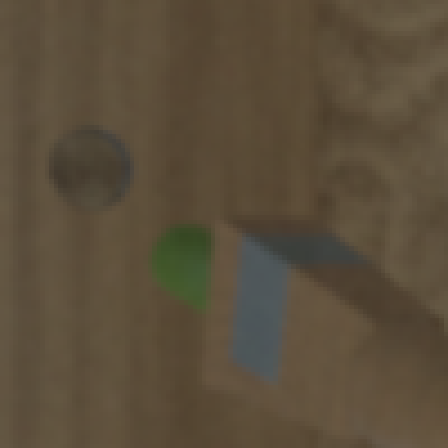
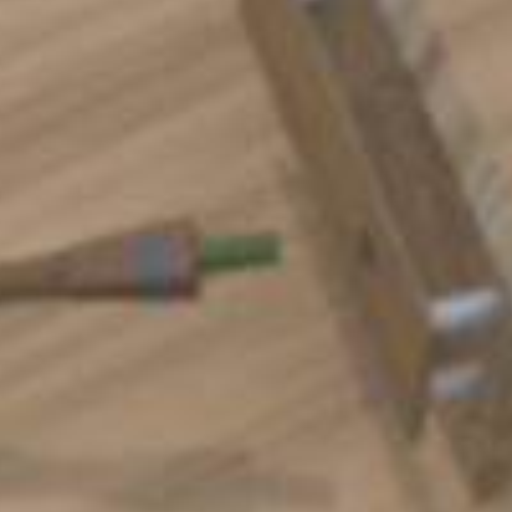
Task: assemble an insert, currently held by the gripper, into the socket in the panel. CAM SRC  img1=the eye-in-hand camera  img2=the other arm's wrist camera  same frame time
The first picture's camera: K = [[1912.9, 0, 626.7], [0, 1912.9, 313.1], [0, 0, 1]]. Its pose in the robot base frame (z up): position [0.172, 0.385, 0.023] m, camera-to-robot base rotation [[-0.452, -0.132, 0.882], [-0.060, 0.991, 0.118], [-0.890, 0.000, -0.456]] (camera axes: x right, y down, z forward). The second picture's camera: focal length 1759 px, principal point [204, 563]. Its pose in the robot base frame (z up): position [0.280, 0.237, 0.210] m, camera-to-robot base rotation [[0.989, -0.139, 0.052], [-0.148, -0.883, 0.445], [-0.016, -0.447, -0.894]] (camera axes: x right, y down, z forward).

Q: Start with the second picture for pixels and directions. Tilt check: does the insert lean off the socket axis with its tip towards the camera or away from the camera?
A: towards

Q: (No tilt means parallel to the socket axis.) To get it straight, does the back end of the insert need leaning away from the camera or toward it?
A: Toward the camera

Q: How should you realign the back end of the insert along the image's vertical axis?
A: Tilt it down

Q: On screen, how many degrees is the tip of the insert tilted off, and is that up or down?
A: 6°, down

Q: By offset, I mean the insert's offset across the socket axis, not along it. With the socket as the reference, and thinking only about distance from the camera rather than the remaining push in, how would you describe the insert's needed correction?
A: Closer to the camera

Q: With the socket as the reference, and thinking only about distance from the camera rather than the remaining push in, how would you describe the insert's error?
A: Further from the camera than the target
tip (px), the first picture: [184, 257]
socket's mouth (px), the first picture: [90, 168]
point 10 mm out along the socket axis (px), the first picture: [118, 159]
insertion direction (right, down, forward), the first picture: [-0.46, 0.00, 0.89]
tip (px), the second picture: [276, 247]
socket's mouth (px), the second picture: [366, 249]
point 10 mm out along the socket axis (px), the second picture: [303, 264]
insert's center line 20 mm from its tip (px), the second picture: [150, 264]
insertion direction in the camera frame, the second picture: [0.96, -0.25, 0.11]
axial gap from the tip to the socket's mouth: 12 mm
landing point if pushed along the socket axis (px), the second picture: [349, 229]
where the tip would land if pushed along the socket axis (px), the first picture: [146, 261]

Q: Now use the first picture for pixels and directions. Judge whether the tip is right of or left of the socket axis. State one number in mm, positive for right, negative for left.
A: 4

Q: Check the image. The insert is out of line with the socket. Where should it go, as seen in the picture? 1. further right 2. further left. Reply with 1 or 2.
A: 2
